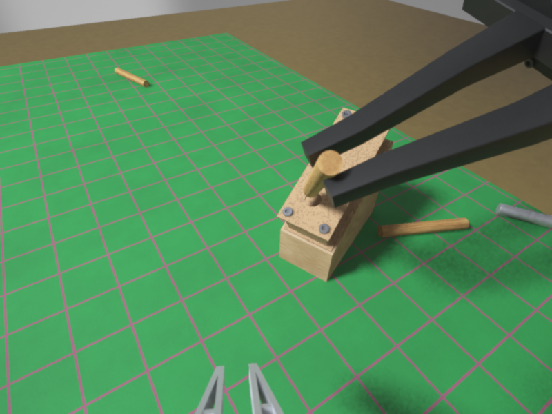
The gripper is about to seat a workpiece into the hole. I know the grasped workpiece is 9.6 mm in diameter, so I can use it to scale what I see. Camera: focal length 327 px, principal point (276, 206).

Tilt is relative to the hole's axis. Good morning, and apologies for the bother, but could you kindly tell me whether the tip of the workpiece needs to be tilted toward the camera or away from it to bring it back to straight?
Toward
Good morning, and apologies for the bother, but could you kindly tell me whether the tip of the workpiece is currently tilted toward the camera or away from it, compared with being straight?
Away
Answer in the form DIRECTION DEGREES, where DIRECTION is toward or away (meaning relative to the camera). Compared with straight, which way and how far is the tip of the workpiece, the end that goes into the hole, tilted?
away 23
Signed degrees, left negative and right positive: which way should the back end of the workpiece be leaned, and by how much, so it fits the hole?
-7°
